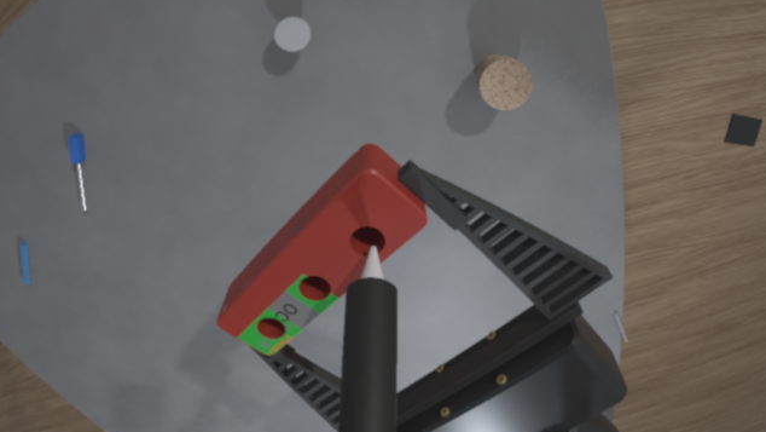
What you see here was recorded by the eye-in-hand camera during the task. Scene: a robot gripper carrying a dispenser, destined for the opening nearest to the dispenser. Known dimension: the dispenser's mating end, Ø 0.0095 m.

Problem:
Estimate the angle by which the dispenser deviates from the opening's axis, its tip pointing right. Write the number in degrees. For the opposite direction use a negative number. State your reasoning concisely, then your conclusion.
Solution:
Tip at (373, 247)
50 mm back along its center line: (368, 387)
If it were straight, that would be at (371, 354)
The difference has a component of 1.5 px left
At about 3.51 px/mm, that's 1.5 / 3.51 = 0.4 mm
Its rear end leans asin(0.4 / 50) = 0° that way
=> 0
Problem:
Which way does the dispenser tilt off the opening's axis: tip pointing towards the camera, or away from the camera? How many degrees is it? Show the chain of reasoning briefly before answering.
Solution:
If it were straight, the dispenser would be seen about 35° from end-on
It's seen about 56° from end-on
Its rear end leans 56 - 35 = 21° away from the camera, so its tip points towards the camera
=> towards, 21 degrees
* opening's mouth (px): (367, 241)
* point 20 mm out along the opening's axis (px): (366, 277)
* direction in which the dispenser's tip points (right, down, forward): [0.02, -0.90, 0.43]
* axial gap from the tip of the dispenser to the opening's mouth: 1.3 mm
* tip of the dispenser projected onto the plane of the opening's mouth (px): (373, 245)
